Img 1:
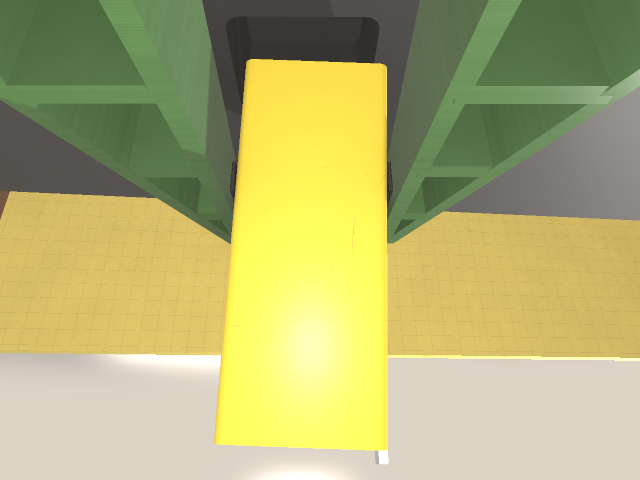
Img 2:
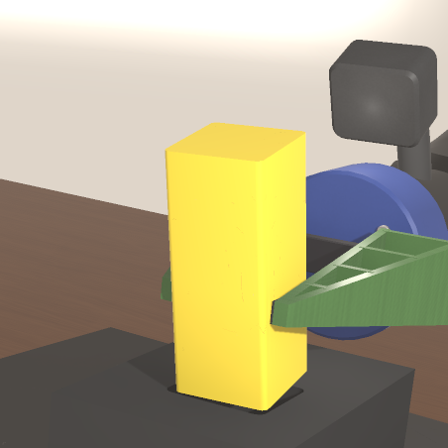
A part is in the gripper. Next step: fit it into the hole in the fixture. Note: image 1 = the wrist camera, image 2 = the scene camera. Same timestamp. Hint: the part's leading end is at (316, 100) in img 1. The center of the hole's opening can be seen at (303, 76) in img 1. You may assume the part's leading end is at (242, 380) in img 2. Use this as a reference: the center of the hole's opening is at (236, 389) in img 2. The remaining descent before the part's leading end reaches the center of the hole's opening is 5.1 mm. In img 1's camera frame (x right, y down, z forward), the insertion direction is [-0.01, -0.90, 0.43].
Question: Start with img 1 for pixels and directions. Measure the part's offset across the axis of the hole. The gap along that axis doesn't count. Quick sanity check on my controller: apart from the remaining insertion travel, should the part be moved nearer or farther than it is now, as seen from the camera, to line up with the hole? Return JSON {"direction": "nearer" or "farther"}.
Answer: {"direction": "nearer"}
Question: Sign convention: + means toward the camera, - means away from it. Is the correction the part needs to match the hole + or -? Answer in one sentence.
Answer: The correction is +.
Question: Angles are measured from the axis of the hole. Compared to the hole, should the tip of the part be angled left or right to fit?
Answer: Left.
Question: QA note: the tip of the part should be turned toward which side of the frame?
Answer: Left
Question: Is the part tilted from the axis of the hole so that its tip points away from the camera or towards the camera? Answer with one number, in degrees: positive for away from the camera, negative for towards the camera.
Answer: -11.5
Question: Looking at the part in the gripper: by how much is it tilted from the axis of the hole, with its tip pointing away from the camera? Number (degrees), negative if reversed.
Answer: -11.5
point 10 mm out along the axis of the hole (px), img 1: (303, 105)
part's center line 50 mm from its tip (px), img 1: (308, 282)
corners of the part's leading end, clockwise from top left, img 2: (174, 391), (220, 351), (308, 369), (265, 411)
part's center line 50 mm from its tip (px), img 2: (238, 242)
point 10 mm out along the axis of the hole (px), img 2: (239, 362)
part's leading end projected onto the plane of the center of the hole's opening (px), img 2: (240, 394)
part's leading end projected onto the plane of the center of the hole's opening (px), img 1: (316, 85)
